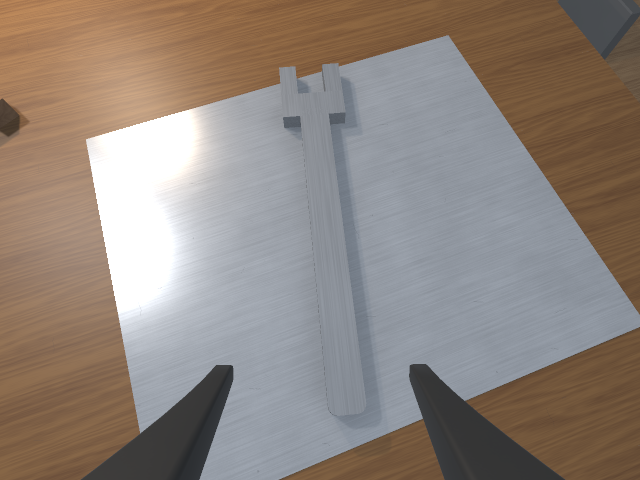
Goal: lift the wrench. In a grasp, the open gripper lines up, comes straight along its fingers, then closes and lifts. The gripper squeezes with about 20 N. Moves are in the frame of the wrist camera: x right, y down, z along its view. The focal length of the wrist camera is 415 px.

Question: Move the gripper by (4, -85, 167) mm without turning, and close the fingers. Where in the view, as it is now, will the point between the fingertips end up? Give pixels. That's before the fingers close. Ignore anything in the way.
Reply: (325, 194)

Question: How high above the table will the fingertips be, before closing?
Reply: 11 mm

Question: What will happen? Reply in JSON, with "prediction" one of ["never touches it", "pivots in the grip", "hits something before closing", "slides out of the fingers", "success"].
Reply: {"prediction": "success"}
